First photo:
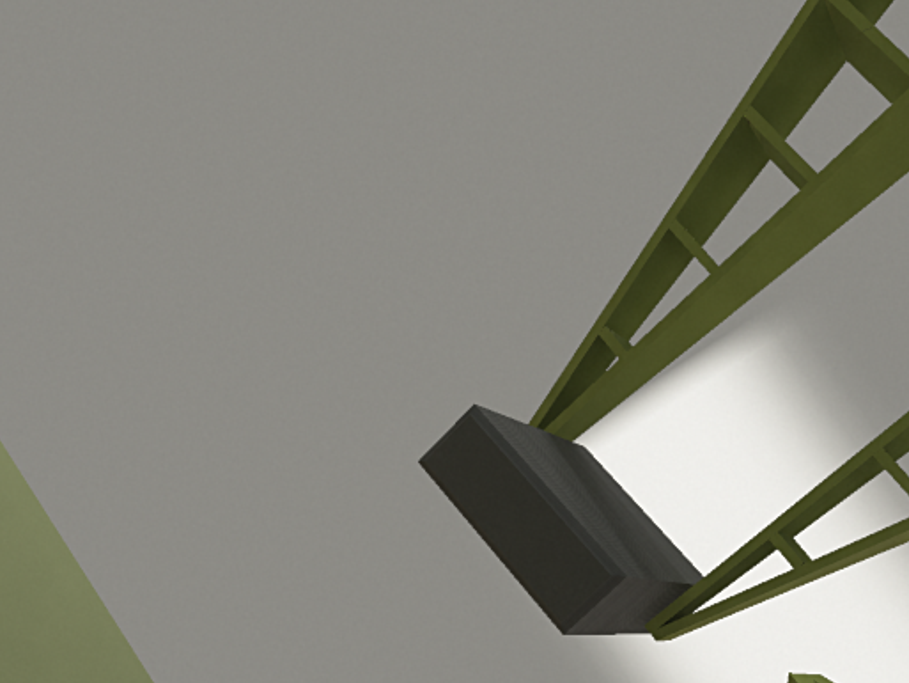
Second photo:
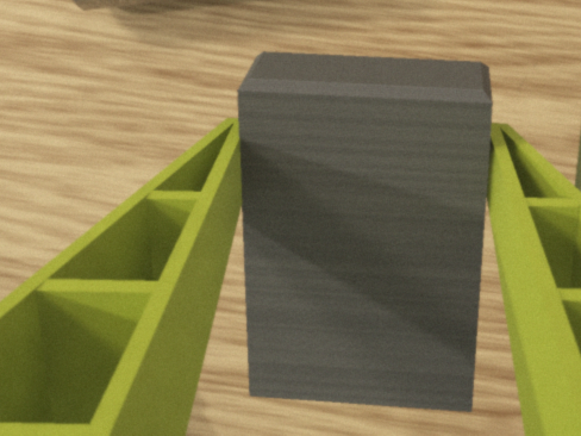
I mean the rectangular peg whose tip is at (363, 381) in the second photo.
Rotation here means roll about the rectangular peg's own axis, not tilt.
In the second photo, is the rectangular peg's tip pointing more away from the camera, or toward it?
away
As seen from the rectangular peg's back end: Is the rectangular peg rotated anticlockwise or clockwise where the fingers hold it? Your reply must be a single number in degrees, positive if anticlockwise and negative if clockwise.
-4.0
